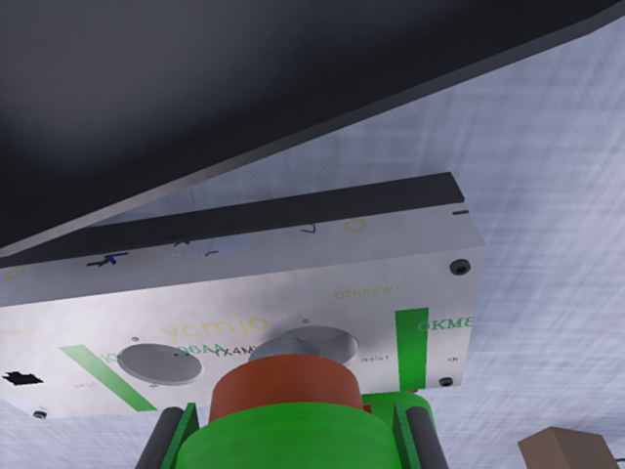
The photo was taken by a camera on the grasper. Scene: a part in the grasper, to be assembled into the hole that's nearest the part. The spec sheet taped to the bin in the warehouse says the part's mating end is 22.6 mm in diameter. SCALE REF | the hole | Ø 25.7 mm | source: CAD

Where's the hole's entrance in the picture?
[316, 351]
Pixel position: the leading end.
[285, 359]
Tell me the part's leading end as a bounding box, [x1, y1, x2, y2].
[249, 337, 320, 379]
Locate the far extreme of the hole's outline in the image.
[314, 371]
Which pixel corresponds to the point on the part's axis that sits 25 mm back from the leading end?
[288, 449]
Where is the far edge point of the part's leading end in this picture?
[285, 379]
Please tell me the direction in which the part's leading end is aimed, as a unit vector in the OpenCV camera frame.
[-0.09, -0.60, 0.79]
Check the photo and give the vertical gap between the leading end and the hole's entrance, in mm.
3.2 mm
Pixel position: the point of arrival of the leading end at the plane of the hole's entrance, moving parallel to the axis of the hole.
[285, 350]
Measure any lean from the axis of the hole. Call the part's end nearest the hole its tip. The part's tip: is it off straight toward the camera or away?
Away, by 4°.
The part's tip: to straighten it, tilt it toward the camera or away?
Toward, by 4°.
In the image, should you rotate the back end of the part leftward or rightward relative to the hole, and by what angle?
Leftward, 6°
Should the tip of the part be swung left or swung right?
It should be swung right.
